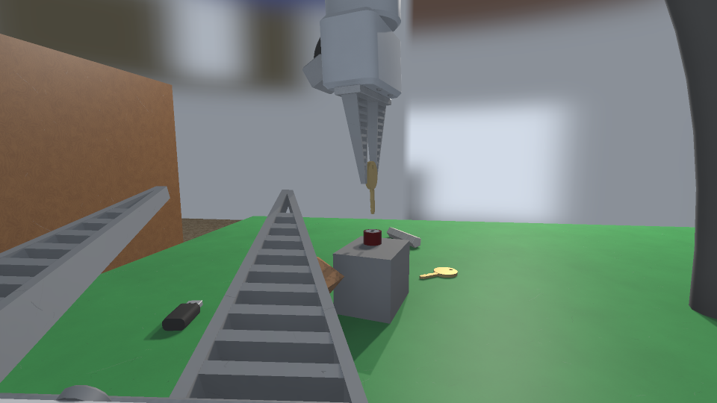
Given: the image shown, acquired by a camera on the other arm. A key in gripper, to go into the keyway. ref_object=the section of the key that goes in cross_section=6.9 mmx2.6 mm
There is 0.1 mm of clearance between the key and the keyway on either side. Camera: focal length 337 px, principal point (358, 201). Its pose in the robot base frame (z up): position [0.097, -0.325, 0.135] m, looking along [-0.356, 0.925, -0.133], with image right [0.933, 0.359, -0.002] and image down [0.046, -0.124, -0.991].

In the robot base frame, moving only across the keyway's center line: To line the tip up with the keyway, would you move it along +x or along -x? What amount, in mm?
1.3 mm +x
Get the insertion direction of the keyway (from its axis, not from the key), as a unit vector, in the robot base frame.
[0.00, 0.00, -1.00]
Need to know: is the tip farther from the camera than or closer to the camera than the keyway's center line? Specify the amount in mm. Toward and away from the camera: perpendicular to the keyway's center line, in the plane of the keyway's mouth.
Can't tell exactly from this view: probably between 4.0 mm closer and 14.0 mm farther. A closer look or another angle would help.
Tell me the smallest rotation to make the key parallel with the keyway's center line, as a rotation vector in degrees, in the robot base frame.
[-1, 2, 0]
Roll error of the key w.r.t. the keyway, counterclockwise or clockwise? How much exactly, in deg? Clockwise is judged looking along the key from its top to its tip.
Unclear from this view: probably between 40 deg clockwise and 24 deg counterclockwise. I'd look again from closer, or from another side.
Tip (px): (372, 213)
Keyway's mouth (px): (372, 230)
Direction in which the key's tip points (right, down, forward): [0.04, 0.99, 0.14]
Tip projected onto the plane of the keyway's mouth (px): (372, 229)
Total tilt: 2 deg
